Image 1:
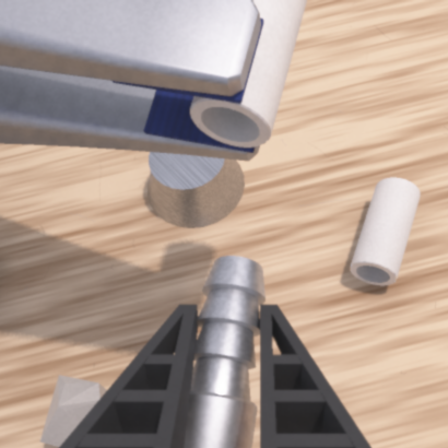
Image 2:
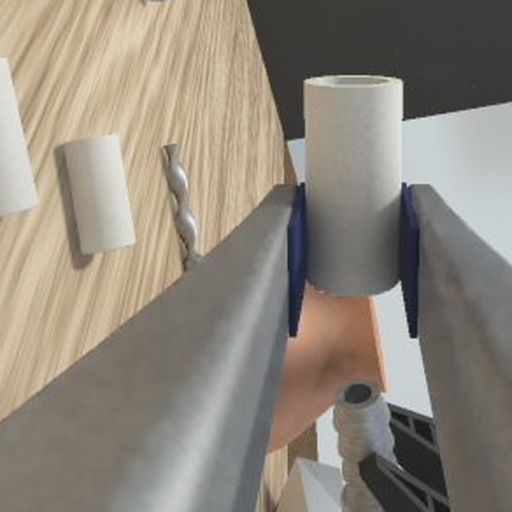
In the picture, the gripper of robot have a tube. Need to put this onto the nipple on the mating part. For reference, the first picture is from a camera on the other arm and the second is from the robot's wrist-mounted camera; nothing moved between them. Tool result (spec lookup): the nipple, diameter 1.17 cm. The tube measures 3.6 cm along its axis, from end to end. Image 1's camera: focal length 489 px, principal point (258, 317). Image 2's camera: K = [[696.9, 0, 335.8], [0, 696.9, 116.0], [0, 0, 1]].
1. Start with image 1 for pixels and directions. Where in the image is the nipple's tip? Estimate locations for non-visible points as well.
(238, 266)
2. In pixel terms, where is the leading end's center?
(230, 125)
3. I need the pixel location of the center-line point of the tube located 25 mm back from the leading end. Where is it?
(260, 16)
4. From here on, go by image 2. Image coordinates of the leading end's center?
(353, 278)
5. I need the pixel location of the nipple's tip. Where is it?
(357, 393)
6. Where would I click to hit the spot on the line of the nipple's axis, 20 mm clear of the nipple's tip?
(342, 305)
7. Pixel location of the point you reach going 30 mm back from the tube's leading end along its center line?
(353, 112)
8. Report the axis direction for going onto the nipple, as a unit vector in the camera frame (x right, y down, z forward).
[0.15, 0.95, 0.28]
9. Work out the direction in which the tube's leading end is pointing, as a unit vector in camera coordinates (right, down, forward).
[0.00, 0.99, 0.17]
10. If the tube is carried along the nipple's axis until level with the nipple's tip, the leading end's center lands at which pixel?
(374, 411)
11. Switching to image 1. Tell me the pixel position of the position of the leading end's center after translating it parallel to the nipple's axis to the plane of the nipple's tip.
(205, 256)
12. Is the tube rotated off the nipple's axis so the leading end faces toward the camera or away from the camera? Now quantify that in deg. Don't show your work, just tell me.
Away, 9°
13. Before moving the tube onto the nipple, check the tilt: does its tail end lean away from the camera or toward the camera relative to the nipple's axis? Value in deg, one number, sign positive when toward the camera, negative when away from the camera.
9
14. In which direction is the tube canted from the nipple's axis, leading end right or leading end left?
Left
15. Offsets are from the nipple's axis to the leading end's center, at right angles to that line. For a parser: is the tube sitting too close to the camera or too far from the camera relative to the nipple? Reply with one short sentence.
It is too close to the camera.
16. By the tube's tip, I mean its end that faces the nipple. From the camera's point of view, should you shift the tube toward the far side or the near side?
The far side
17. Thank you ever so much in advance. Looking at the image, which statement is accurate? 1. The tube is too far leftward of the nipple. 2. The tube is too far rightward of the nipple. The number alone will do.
1
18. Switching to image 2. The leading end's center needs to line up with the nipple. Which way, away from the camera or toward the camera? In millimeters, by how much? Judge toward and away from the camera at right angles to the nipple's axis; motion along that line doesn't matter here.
Away, 6.0 mm
